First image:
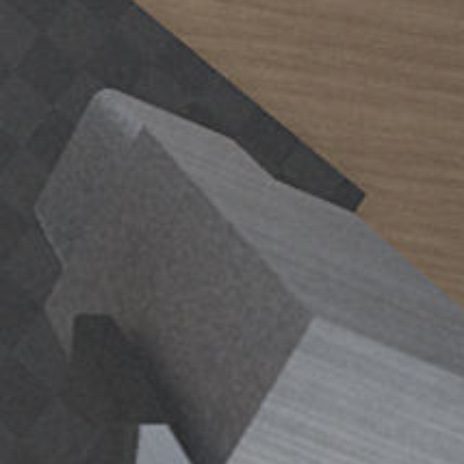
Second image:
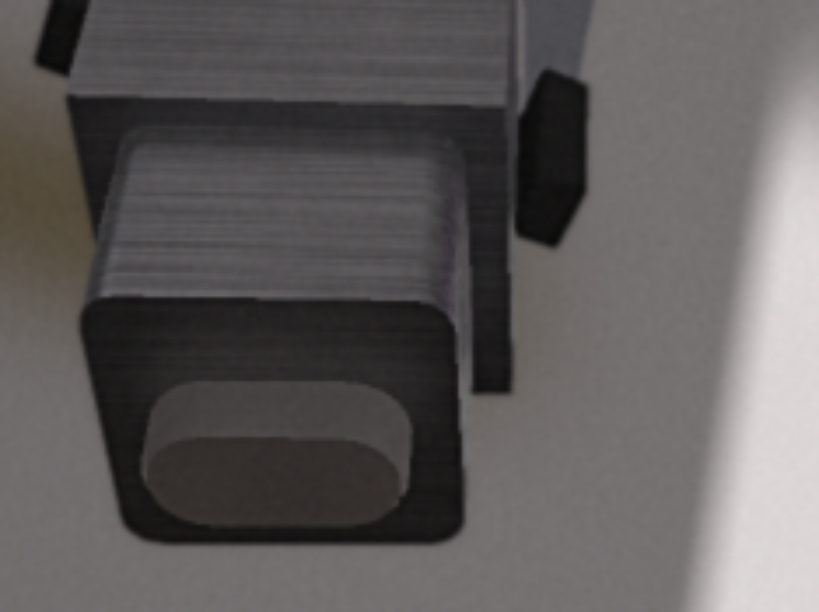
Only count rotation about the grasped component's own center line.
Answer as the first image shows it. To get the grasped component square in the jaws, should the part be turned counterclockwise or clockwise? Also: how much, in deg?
counterclockwise, 22 degrees

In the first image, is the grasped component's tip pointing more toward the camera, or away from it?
away
